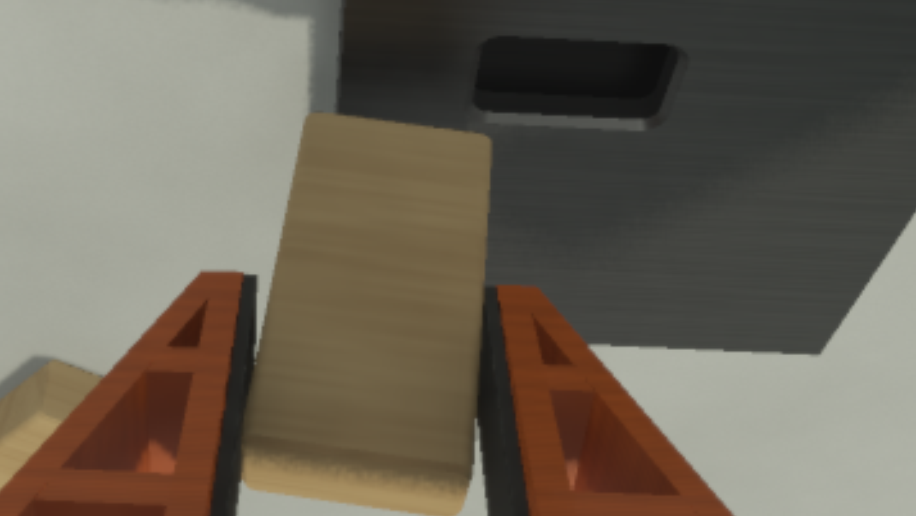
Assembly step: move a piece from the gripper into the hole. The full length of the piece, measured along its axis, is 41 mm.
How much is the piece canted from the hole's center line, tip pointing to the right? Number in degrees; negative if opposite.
6

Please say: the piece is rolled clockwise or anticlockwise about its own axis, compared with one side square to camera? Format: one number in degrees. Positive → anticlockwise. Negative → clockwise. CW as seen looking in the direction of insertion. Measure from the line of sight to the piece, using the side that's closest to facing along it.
0

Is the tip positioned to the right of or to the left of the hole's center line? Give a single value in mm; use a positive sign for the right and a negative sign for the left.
-22

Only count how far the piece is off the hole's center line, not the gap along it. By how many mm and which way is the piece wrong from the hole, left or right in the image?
22 mm left

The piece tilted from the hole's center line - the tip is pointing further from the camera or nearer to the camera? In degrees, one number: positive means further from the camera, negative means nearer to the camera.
0

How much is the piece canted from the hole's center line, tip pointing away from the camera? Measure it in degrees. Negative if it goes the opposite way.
0

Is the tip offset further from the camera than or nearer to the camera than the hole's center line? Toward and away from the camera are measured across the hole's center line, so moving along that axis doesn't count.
Further

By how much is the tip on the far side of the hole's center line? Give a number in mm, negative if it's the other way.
2

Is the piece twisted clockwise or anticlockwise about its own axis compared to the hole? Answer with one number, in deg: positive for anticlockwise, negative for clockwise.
0
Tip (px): (395, 151)
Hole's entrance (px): (574, 85)
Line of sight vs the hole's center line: 49°
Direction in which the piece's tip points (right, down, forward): [0.12, -0.72, 0.69]
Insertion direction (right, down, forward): [0.02, -0.71, 0.71]
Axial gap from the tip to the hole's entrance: 7 mm
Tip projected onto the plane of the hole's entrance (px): (395, 109)
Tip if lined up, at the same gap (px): (580, 127)
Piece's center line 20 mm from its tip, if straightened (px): (395, 294)
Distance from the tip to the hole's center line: 22 mm
